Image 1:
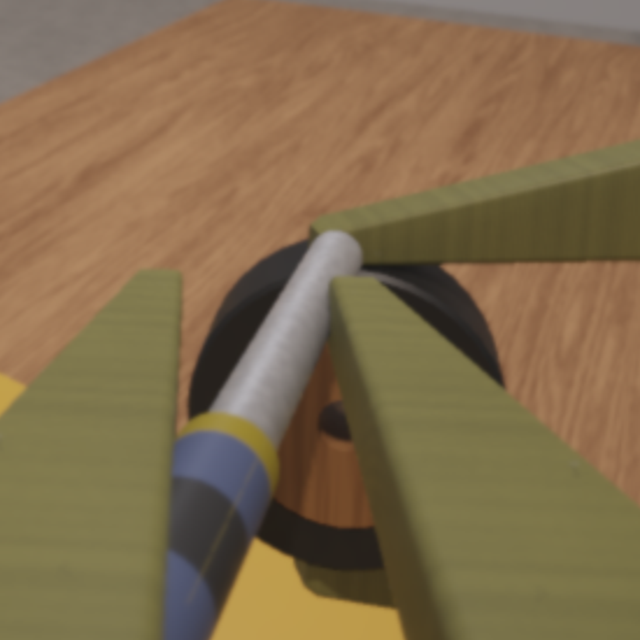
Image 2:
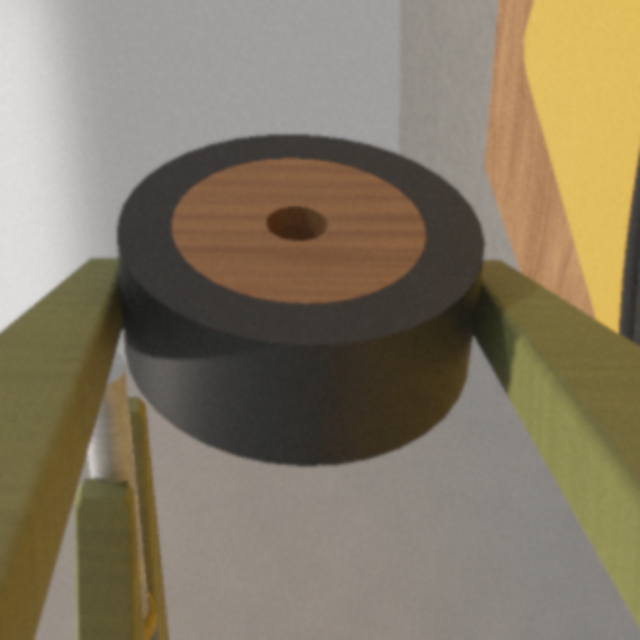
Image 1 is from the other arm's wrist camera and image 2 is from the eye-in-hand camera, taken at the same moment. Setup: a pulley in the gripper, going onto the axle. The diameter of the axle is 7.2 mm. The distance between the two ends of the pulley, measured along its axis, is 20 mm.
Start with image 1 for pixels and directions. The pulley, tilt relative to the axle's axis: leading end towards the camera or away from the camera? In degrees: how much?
towards, 2 deg

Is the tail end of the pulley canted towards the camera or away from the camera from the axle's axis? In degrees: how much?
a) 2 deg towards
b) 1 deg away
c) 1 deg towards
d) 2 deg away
d

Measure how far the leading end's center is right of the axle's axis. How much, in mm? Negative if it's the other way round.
10

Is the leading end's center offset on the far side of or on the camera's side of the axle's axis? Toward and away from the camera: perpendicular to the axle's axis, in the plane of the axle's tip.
far side

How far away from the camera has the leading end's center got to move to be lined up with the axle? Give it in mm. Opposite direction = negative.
-26

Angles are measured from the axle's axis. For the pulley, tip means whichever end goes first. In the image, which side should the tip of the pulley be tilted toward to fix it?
Left

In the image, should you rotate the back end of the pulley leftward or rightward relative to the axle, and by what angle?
Rightward, 6°
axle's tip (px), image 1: [336, 256]
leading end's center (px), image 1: [344, 425]
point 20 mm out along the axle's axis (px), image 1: [355, 219]
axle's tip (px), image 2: [100, 366]
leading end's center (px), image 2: [293, 339]
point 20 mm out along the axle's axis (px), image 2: [88, 265]
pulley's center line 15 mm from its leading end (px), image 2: [295, 252]
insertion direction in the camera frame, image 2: [0.05, 0.82, 0.57]
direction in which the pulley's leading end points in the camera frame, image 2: [0.04, 0.88, 0.48]
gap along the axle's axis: 8 mm
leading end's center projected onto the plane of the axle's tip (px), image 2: [291, 377]
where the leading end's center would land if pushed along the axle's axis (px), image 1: [337, 447]

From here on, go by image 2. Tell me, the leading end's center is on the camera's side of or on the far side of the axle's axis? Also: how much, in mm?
camera's side, 3 mm

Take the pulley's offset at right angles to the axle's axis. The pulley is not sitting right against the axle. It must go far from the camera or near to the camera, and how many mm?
Far from the camera, by 3 mm.
